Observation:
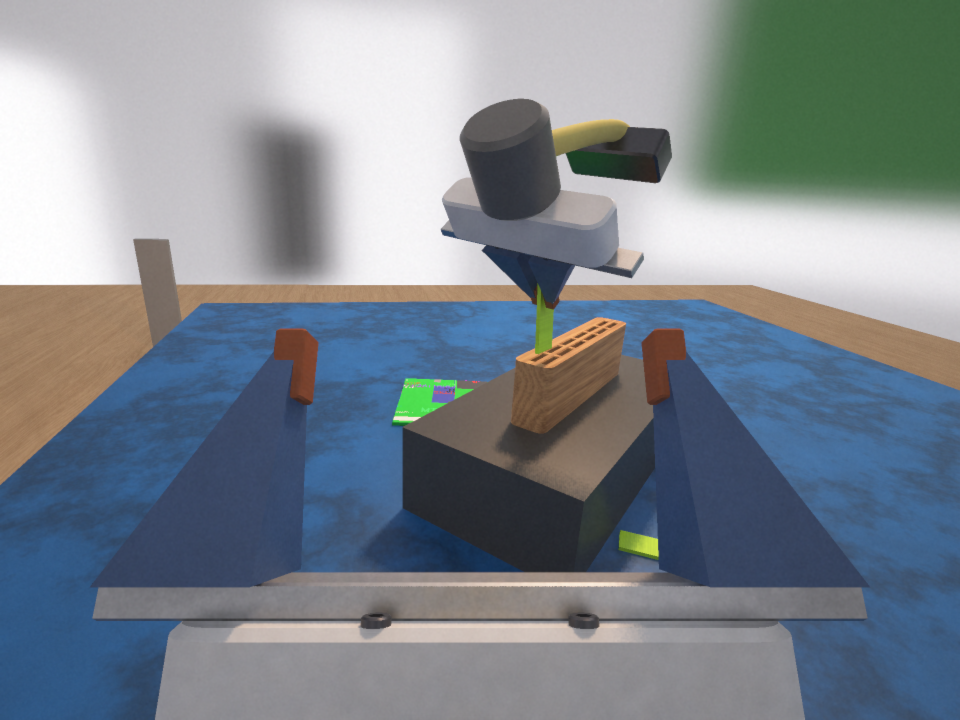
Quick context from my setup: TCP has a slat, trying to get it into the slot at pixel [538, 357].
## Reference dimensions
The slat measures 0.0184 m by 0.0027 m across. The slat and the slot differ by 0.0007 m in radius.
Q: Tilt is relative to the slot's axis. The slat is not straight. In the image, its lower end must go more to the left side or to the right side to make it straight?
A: left
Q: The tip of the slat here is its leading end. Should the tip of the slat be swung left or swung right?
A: It should be swung left.
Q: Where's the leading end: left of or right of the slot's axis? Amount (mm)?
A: right, 2.9 mm
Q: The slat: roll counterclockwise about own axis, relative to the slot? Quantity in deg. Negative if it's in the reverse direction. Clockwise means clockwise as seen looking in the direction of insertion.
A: -3
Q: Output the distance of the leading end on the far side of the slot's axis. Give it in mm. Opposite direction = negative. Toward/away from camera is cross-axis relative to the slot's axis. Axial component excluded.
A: -6.9
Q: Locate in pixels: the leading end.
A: [543, 350]
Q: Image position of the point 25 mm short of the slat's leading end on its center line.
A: [545, 315]
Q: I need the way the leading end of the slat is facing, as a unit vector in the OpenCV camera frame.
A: [-0.01, 0.95, 0.30]
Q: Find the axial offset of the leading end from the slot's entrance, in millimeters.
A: 7.2 mm
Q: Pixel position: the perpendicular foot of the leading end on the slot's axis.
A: [539, 347]
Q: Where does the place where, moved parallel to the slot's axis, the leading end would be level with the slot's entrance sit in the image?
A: [542, 360]
